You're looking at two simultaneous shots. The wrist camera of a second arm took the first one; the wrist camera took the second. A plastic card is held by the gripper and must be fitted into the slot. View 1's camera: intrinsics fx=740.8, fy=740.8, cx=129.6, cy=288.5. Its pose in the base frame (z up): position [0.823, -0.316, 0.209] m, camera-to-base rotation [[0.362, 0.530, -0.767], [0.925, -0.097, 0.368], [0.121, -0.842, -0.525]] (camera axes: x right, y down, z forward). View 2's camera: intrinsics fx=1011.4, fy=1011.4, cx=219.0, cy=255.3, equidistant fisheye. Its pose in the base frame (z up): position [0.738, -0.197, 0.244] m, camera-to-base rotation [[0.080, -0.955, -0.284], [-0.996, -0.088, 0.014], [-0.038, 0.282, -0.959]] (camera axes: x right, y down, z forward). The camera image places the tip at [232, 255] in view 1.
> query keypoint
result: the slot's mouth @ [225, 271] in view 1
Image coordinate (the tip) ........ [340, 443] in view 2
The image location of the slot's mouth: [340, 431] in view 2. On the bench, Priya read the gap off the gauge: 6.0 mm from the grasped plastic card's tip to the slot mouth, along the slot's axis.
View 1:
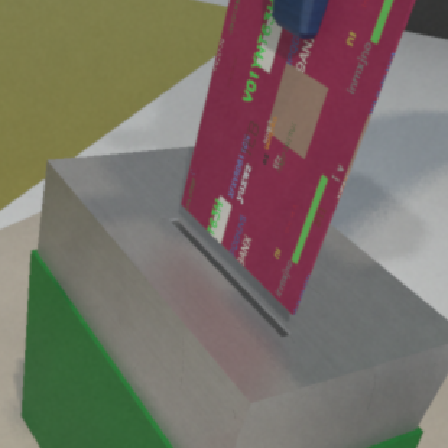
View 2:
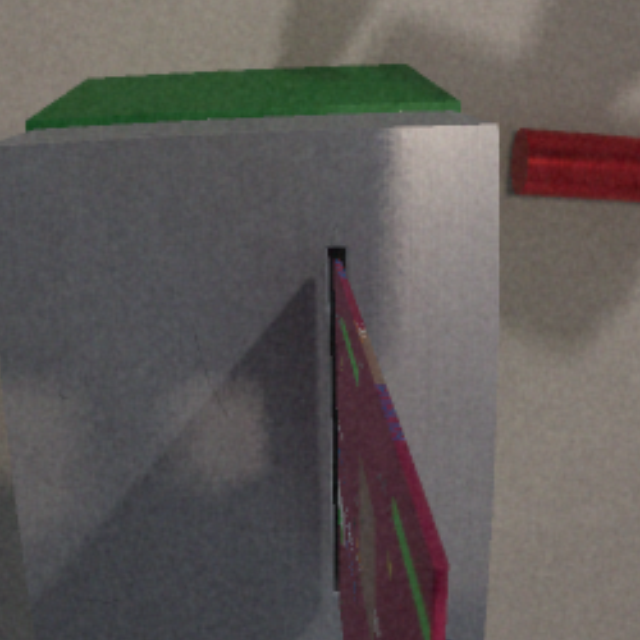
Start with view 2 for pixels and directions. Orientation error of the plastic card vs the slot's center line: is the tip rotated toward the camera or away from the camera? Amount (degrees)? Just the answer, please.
0°
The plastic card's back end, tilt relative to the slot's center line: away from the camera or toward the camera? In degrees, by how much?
0°
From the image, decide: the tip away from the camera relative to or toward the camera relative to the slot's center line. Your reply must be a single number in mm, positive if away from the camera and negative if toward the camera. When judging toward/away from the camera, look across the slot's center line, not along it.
-0.6
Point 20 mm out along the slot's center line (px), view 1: [243, 210]
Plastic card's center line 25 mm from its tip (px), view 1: [257, 174]
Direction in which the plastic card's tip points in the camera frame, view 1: [-0.16, 0.79, 0.59]
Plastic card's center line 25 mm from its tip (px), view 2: [355, 519]
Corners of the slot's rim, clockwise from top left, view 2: [328, 249], [345, 248], [350, 591], [334, 592]
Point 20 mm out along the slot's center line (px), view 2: [351, 486]
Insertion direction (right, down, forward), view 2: [0.04, -0.19, 0.98]
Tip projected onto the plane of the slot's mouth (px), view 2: [338, 428]
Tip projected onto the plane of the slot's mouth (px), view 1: [227, 272]
